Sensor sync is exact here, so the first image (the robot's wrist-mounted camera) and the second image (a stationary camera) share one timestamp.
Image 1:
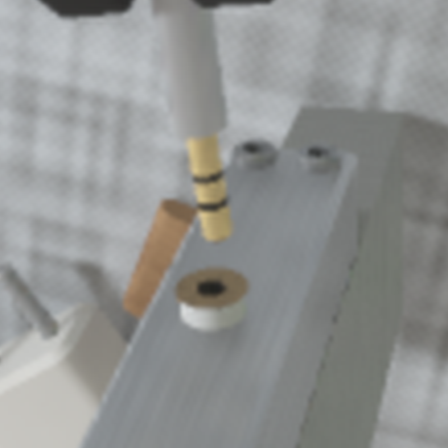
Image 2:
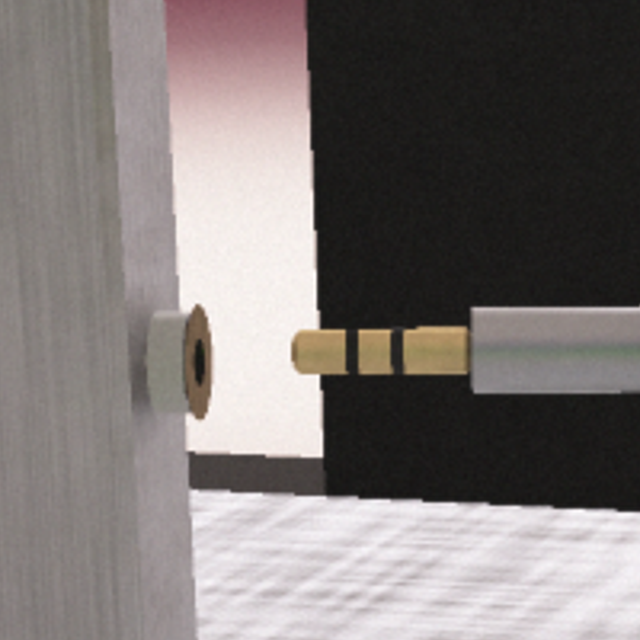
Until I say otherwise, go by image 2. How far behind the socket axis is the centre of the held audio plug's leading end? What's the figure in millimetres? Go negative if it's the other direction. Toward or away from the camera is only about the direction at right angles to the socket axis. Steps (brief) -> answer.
Image 2: tip at [293, 352], socket at [199, 362]
Image 1: tip at [219, 236], socket at [211, 288]
Let g be the gap along the axis, d the offset away from image 2's camera, and s the offset downward in image 2
s ≈ -0.8 mm
In image 2 it looks 7.3 mm out along the axis: 0.97 g + 0.23 d = 7.3
In image 1 it looks 1.4 mm across the axis (right is positive): -0.89 d + 0.46 s = 1.4
Solving: g = 8.0 mm, d = -2.0 mm
So: -2.0
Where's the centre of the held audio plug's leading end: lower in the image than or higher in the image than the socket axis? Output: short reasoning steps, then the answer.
Tip at [293, 352], socket at [199, 362]
Gap along the axis ≈ 7.9 mm
Pushed straight in, it lands at [193, 352]
Its miss has a component of 10.2 px toward the top of the picture
Scale that way ≈ 12.81 px/mm
Offset = 10.2 / 12.81 = 0.8 mm
So: higher
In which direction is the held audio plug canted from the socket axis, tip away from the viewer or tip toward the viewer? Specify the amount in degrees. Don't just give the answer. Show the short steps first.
If it were straight, the held audio plug would be seen about 79° from end-on
It's seen about 85° from end-on
Its tail end leans 85 - 79 = 6° away from the viewer, so its tip points toward the viewer
So: 6 deg toward
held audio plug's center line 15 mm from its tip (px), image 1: [198, 118]
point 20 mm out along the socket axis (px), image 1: [200, 137]
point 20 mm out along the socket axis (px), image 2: [450, 362]
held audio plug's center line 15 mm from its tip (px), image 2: [485, 350]
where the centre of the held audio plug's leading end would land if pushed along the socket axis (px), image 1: [223, 294]
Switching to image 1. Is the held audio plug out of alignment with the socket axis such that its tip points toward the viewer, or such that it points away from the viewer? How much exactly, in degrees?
2 deg toward
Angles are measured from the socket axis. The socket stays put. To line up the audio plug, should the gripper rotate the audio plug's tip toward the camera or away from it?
Rotate the tip 2° away from the camera.
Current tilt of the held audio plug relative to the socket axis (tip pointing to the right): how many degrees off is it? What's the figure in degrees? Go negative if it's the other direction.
5
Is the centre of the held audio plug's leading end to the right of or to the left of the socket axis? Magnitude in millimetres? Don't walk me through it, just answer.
1.4 mm right
